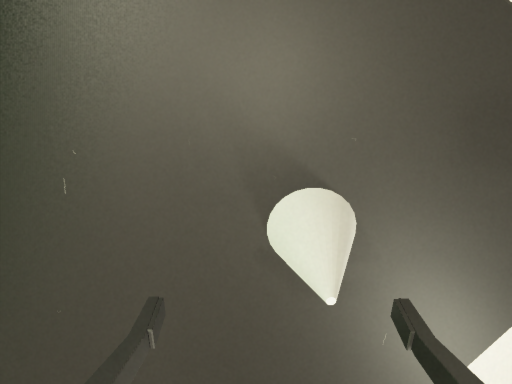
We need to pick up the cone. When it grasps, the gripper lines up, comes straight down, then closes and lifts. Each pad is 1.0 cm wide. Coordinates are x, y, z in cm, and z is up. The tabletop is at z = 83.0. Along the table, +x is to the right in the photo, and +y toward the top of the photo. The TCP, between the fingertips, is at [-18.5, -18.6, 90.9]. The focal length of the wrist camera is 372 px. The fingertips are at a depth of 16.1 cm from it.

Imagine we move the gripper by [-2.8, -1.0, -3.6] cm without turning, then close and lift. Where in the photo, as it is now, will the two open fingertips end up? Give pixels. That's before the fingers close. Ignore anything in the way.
[129, 274] and [313, 275]

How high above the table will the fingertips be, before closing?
4.3 cm

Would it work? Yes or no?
No

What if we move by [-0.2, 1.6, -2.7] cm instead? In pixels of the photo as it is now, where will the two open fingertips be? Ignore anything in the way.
[171, 240] and [374, 241]

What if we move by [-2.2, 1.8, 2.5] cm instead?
[82, 312] and [360, 314]

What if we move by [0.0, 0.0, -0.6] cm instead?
[167, 296] and [387, 298]

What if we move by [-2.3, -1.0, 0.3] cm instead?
[112, 328] and [336, 329]

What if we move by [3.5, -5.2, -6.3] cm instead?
[250, 302] and [402, 303]

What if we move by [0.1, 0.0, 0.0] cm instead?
[166, 305] and [393, 307]
